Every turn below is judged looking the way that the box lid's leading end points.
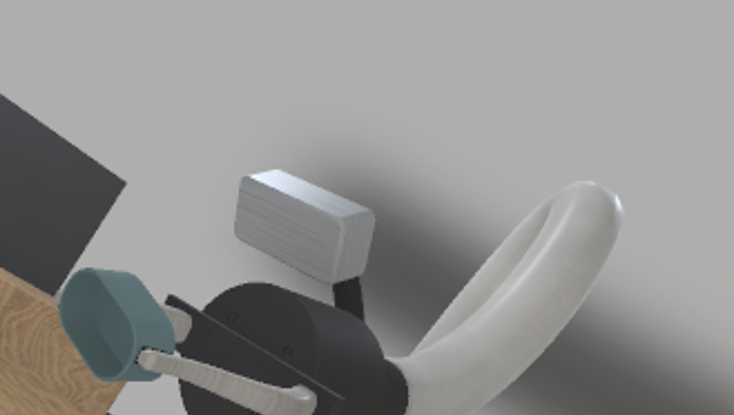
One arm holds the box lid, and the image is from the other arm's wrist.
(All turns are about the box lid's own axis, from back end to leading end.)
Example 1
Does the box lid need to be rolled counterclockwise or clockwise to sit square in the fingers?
Clockwise

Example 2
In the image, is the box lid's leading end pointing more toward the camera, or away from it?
Toward

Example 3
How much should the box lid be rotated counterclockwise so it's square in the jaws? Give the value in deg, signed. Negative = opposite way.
-18
